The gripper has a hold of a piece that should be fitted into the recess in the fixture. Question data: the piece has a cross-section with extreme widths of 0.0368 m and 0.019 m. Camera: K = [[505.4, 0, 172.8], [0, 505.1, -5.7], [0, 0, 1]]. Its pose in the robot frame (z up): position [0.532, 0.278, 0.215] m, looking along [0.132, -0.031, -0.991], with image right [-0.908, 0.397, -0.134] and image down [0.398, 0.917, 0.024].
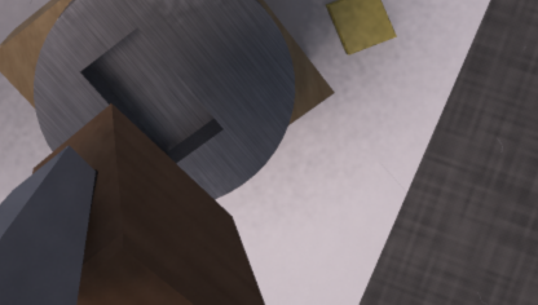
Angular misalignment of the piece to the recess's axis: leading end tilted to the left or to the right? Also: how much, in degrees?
left, 8°

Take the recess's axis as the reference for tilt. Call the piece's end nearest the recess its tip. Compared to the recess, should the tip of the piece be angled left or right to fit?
Right.

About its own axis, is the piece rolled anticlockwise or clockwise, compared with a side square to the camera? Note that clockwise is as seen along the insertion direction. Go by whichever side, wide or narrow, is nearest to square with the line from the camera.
anticlockwise

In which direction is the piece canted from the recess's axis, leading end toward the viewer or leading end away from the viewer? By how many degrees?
toward, 5°

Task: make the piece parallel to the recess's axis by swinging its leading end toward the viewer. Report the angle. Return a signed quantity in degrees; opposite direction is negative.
-5

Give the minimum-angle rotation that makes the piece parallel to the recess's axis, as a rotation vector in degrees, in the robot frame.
[8, 5, -1]

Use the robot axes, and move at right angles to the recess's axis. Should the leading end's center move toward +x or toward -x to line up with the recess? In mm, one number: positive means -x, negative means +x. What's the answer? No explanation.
2

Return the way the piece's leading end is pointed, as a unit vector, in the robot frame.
[0.14, -0.38, -0.91]

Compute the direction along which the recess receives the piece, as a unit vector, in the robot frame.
[0.06, -0.26, -0.96]

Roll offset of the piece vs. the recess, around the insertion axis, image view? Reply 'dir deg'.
ccw 2

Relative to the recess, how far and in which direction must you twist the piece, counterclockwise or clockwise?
Twist it 2° clockwise.

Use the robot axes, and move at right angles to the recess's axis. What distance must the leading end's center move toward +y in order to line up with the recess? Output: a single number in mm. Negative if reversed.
1

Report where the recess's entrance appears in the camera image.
(153, 101)

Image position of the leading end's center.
(137, 190)

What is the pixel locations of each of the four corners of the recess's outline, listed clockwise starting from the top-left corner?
(79, 72), (137, 27), (223, 129), (167, 169)

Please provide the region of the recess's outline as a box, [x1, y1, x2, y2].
[79, 27, 223, 169]

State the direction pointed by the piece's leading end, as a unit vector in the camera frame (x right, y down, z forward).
[-0.16, -0.31, 0.94]

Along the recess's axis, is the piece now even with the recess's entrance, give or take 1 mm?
no

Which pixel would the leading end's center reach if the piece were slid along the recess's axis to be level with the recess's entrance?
(143, 101)

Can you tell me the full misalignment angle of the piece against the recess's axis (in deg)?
9°
